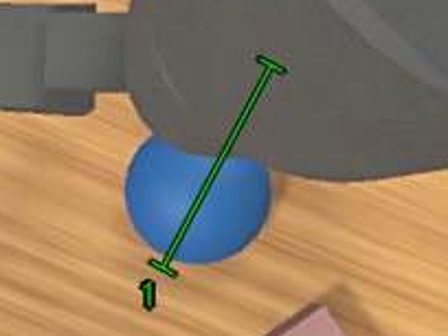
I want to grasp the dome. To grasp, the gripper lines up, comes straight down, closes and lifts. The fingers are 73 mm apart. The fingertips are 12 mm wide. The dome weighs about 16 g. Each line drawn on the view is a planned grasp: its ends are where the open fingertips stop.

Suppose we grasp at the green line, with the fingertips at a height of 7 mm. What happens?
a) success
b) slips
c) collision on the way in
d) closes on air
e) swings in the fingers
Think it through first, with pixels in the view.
Open fingertips: (162, 268) and (271, 65)
Way in: clear.
The fingers overlap it by 16 mm from their tips.
Width at the pads: 43 mm
Once gripped, the pads press on it about 20° from head-on.
Weight: about 16 g
Center of mass: (201, 190), 1 mm horizontally from the middle of where it's gripped
The pads can hold that.
Answer: a
